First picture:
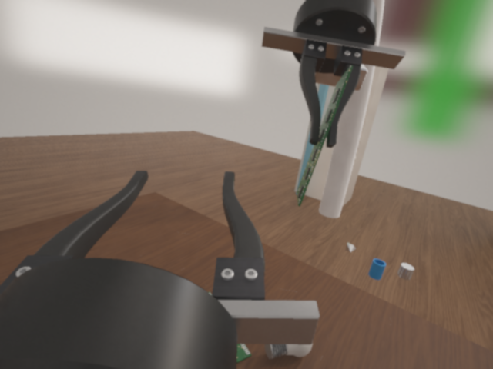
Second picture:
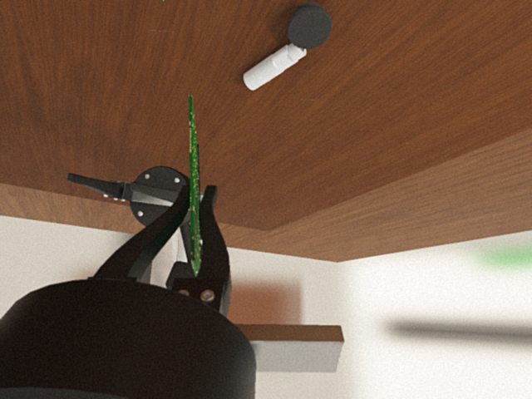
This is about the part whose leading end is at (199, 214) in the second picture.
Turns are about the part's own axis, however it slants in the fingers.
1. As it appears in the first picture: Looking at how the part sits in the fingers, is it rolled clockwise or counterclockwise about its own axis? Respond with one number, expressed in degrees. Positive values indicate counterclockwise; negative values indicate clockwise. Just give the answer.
-8
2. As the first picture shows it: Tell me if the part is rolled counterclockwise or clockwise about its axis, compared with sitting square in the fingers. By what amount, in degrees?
Clockwise, 8 deg
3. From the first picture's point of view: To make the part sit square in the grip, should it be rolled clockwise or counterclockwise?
Counterclockwise
